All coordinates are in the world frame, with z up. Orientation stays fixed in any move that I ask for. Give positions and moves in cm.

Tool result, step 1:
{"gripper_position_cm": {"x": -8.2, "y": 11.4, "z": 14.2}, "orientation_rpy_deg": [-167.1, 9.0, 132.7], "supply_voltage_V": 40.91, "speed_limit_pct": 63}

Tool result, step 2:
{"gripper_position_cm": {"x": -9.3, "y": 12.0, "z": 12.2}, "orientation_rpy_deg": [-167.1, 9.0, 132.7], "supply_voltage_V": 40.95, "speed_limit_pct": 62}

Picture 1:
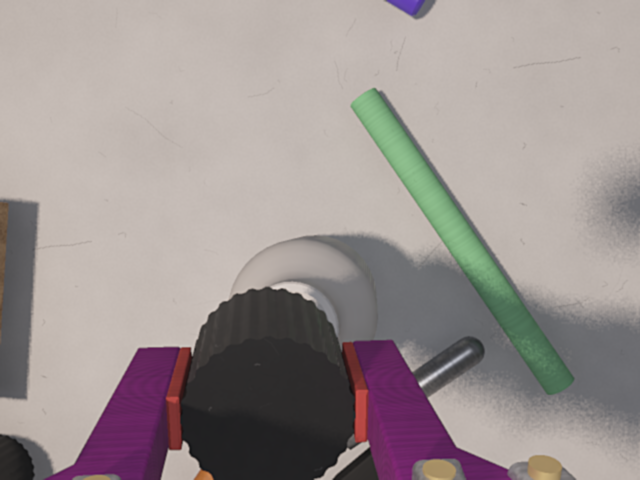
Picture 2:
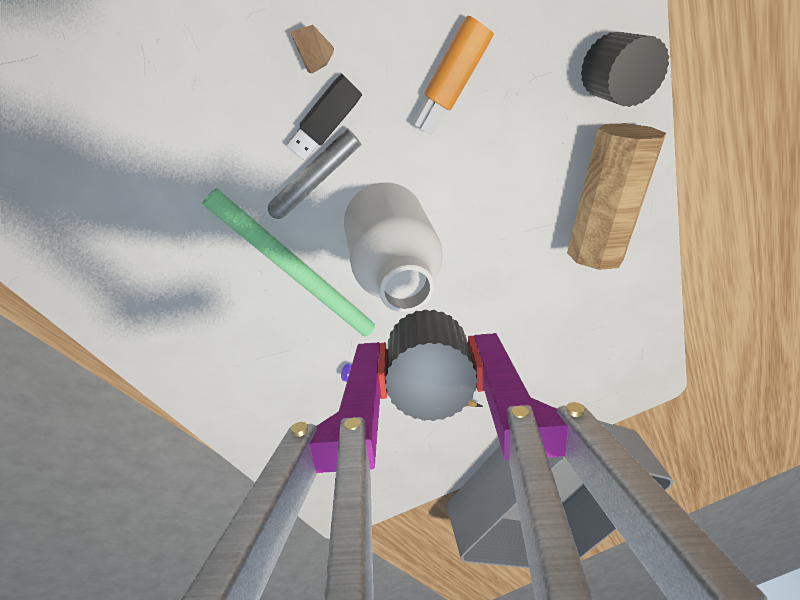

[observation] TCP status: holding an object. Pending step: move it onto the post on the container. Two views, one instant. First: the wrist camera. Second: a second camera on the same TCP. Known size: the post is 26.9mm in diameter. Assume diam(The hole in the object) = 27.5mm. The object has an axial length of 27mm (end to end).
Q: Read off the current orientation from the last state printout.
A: [-167.1, 9.0, 132.7]
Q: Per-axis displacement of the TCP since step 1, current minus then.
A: {"x": -1.1, "y": 0.6, "z": -2.0}
